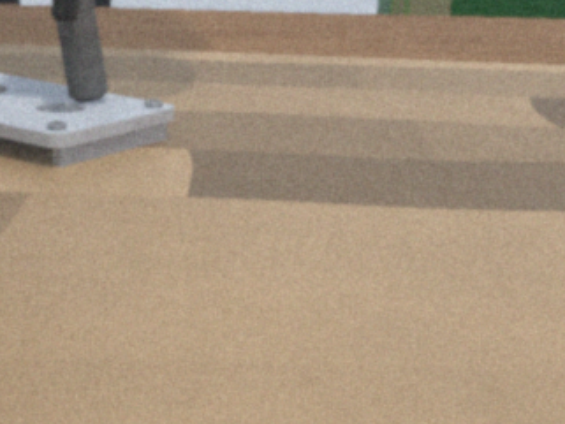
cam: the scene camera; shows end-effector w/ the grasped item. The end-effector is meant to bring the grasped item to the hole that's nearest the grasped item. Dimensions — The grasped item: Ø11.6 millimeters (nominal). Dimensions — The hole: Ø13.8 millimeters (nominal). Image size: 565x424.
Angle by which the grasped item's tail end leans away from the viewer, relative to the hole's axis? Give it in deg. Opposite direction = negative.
-4
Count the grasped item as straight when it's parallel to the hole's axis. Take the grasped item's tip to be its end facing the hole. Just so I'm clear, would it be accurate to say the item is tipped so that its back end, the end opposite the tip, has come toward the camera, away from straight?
Yes
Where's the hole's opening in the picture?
(60, 107)
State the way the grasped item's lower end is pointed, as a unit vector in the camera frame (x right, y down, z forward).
[0.12, 0.95, 0.27]
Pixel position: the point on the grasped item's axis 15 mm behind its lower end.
(81, 48)
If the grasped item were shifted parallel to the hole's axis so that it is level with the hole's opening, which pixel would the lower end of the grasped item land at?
(89, 101)
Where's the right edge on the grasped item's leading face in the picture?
(103, 96)
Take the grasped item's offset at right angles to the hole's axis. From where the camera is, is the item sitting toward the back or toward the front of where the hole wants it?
back
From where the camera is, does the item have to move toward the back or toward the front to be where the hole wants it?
front
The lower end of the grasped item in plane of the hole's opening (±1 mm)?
Yes
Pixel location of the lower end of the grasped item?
(89, 98)
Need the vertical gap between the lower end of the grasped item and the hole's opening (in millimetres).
0.9
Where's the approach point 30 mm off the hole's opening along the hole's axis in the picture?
(61, 2)
